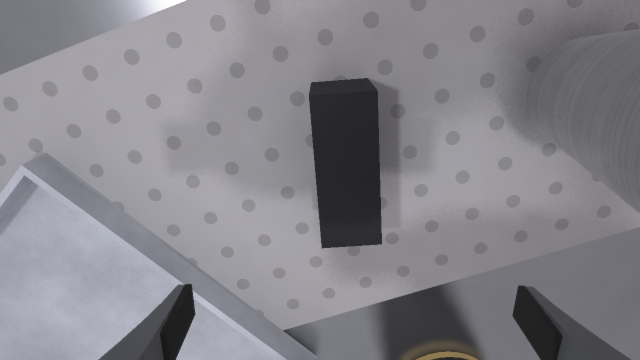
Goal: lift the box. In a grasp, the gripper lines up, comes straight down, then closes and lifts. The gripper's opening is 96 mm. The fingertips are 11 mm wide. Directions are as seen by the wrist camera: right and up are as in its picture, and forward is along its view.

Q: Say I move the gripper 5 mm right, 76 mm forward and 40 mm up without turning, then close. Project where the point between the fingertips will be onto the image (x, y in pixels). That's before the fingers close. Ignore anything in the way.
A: (350, 171)

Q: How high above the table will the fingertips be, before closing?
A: 38 mm

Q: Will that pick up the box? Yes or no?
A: Yes
